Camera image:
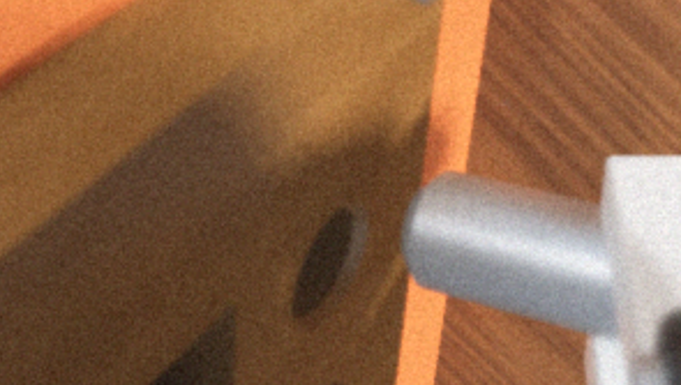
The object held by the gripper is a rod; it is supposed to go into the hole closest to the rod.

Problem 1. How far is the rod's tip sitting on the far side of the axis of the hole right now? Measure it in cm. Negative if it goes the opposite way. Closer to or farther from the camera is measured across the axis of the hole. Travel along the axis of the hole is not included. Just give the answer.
-0.31

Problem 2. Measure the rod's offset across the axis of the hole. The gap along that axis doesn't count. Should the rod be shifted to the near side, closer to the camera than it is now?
No

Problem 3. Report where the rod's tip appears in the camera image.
(422, 225)

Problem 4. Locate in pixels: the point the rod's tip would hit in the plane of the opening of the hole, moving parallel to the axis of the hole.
(350, 194)

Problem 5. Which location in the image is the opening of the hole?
(331, 267)

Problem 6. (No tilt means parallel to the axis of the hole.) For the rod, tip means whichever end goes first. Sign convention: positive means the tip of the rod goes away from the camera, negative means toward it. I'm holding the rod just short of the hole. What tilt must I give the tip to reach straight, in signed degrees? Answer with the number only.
-7

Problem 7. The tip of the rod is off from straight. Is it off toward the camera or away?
away

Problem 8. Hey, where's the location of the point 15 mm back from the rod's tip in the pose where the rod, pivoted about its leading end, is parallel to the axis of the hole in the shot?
(568, 290)

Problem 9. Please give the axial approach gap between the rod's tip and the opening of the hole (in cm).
0.77 cm

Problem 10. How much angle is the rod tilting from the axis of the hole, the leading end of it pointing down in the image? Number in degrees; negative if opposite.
8

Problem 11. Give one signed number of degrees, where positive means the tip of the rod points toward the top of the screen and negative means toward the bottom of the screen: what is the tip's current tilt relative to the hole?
-8
